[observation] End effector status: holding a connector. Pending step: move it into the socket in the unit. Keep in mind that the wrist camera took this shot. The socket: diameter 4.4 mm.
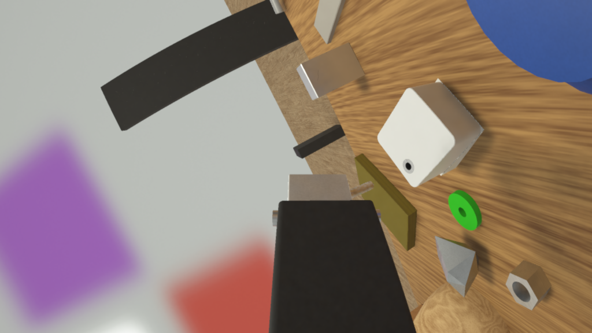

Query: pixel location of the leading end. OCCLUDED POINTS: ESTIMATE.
(371, 184)
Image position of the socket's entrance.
(408, 166)
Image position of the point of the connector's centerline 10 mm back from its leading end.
(355, 191)
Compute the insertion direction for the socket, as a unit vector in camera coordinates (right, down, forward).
[0.85, -0.29, 0.44]
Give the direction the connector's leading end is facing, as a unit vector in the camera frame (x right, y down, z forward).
[0.85, -0.29, 0.44]
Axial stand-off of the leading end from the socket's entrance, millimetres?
37 mm
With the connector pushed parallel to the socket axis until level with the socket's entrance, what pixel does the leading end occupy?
(421, 162)
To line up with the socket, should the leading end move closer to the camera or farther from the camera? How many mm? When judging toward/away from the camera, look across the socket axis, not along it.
Farther, 10 mm
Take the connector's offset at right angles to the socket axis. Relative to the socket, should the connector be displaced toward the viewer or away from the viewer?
Away from the viewer
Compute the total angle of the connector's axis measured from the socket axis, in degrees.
0.1°
